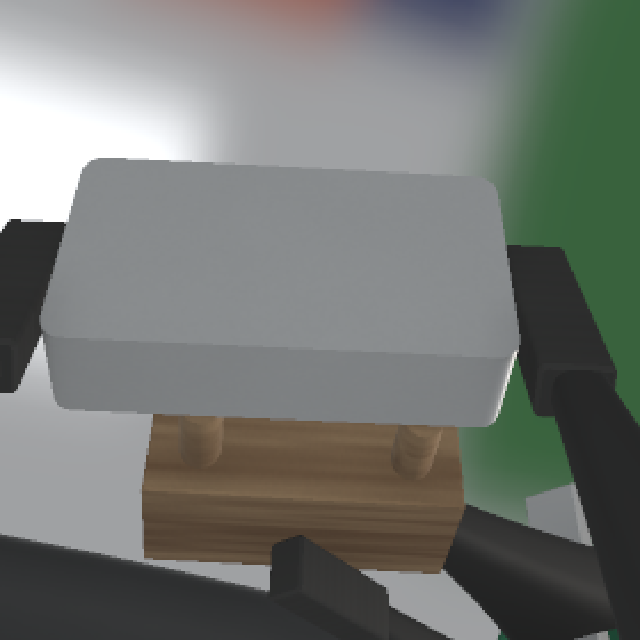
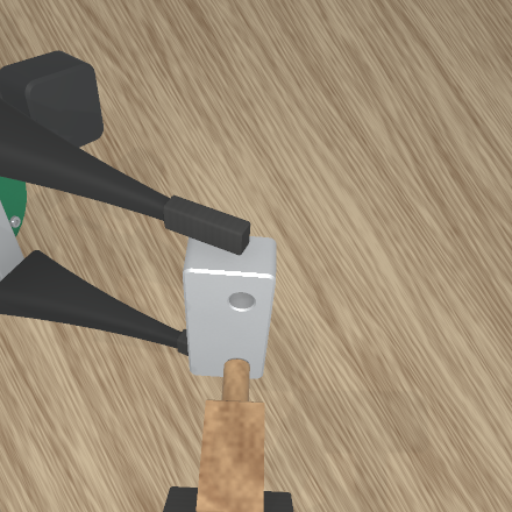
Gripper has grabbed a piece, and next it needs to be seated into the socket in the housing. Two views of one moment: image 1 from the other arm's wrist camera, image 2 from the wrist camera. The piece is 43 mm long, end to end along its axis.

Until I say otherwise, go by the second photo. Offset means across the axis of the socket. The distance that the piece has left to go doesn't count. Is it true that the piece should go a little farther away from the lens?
Yes

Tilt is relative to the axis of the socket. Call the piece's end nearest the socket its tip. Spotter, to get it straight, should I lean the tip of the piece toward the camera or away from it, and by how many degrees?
Away from the camera, 2°
